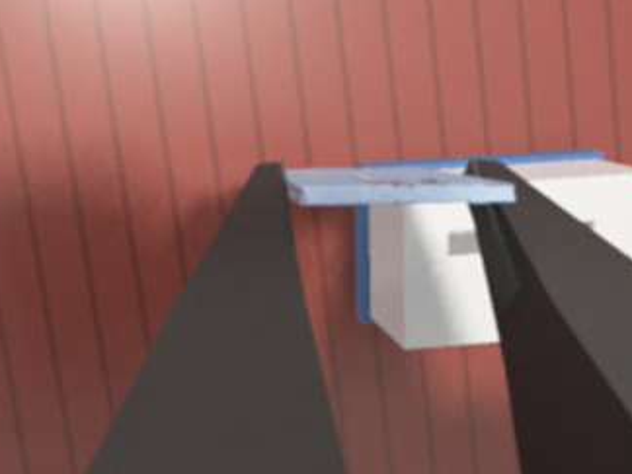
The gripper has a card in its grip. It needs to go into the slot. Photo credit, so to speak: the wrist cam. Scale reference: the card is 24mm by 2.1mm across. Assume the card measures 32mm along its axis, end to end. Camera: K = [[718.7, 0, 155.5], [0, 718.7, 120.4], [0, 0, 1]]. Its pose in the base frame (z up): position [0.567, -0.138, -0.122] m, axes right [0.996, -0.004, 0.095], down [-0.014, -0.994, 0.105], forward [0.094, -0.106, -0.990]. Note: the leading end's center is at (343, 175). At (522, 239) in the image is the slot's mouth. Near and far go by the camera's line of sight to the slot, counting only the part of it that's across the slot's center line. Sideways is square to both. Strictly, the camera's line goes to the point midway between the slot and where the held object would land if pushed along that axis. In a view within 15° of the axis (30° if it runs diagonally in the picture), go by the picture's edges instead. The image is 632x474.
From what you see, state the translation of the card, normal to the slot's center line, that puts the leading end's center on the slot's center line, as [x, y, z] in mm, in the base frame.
[33.7, -12.7, 0.0]
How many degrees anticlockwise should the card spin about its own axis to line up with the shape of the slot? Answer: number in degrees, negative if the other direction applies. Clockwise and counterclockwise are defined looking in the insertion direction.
2
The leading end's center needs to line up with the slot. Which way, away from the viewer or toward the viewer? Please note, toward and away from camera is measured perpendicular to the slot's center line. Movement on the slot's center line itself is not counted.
away
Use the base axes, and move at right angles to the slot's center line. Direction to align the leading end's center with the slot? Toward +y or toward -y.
-y
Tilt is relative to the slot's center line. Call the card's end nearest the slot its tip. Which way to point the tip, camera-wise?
Toward the camera.
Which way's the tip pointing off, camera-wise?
Away from the camera.
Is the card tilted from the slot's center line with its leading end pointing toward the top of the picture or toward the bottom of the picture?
down
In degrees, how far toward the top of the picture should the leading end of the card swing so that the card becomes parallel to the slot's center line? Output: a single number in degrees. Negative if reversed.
3
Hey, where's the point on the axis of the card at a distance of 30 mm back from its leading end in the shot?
(401, 193)
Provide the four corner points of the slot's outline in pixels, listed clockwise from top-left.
(449, 232), (595, 221), (594, 246), (449, 257)
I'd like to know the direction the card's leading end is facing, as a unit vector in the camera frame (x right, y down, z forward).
[0.03, 0.01, 1.00]
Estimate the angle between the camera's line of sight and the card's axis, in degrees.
13°
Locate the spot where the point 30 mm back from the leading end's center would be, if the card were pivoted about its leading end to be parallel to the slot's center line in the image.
(434, 221)
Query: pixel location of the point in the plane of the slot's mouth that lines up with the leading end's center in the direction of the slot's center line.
(332, 169)
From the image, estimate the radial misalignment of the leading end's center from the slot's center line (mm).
36 mm
